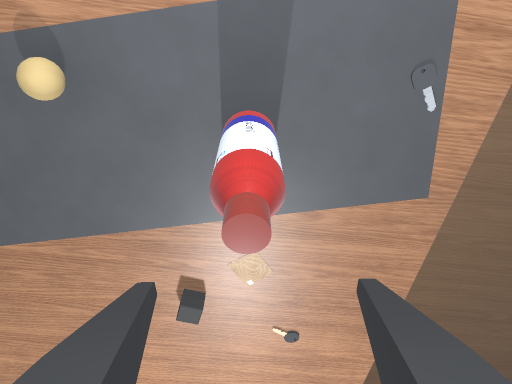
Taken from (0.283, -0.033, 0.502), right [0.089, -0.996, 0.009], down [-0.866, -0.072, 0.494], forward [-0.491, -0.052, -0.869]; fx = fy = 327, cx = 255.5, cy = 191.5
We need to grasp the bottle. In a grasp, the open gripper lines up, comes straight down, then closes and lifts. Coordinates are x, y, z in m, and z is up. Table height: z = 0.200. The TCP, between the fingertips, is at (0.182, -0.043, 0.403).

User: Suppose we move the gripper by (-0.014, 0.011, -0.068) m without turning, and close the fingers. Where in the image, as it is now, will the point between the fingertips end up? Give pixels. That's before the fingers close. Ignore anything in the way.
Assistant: (235, 220)

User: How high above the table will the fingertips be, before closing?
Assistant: 0.136 m

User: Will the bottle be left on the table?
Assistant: No

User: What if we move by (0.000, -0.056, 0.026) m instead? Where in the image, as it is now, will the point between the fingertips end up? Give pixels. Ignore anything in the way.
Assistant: (414, 348)

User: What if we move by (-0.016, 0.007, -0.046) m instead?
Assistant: (240, 245)
